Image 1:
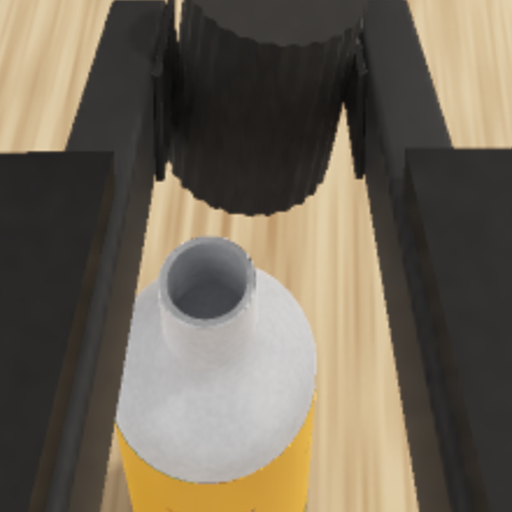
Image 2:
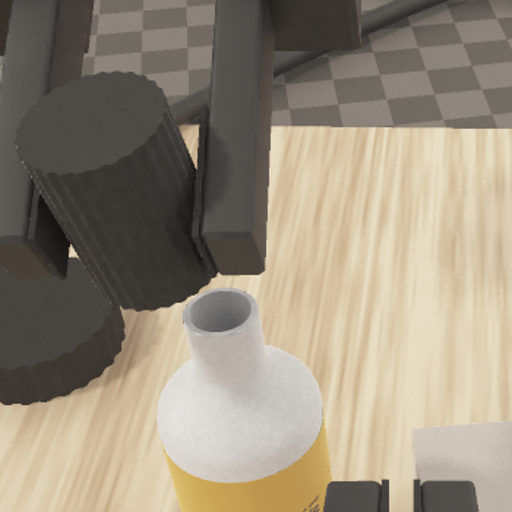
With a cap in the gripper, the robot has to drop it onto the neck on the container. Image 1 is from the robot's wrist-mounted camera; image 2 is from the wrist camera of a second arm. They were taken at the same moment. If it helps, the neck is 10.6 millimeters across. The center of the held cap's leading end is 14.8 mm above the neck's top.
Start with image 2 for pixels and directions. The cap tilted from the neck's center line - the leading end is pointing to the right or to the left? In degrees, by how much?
Right, 9 deg

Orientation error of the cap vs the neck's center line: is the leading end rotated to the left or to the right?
Right

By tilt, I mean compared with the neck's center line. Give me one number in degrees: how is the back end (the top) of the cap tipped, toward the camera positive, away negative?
+6°

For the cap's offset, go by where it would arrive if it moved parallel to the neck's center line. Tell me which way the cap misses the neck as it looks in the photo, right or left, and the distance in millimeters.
Left, 6.1 millimeters

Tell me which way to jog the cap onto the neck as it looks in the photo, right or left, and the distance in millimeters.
Right, 6.1 millimeters

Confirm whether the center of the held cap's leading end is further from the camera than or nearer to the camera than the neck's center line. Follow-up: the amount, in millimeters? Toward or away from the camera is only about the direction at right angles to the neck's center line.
Nearer, 5.1 mm

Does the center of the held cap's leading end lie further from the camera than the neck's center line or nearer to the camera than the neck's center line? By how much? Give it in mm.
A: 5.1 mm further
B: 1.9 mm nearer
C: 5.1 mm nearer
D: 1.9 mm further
C
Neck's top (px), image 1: (207, 280)
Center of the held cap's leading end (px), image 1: (247, 148)
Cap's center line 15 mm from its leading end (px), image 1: (266, 42)
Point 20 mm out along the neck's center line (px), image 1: (200, 177)
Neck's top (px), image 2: (220, 311)
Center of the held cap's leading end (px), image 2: (160, 259)
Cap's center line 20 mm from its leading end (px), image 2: (99, 138)
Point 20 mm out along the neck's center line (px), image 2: (196, 193)
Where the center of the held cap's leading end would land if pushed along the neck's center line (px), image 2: (181, 344)
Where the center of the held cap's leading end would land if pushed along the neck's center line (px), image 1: (248, 223)
